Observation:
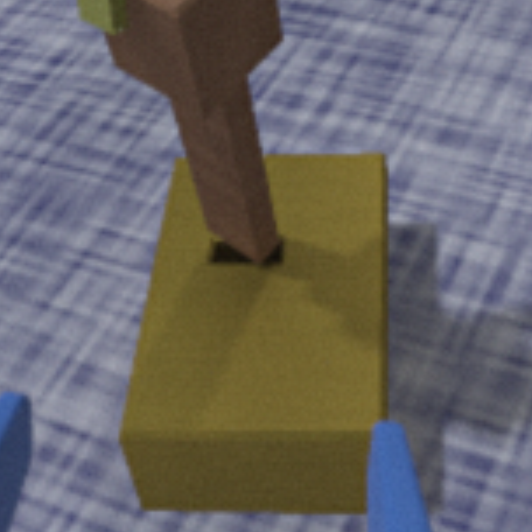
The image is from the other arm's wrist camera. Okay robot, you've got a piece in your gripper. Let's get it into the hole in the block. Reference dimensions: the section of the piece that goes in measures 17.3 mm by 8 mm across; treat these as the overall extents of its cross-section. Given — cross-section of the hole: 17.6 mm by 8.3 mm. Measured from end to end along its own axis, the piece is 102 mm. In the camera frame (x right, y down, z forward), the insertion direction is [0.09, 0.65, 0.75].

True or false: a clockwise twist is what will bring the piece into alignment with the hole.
False
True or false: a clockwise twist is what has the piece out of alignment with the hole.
True
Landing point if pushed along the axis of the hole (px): x=245, y=247
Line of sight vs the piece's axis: 32°
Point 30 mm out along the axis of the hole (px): x=233, y=158
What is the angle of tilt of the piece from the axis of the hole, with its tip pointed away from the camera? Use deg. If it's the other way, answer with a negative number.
15
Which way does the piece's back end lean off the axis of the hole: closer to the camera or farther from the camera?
Closer
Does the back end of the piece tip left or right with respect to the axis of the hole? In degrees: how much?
3° left
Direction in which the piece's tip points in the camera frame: [0.10, 0.43, 0.90]
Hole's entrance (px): x=246, y=249
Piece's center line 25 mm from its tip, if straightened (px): x=232, y=160
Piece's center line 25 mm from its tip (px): x=230, y=181
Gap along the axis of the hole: 4.1 mm
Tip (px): x=243, y=236
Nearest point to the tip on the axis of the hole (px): x=245, y=237
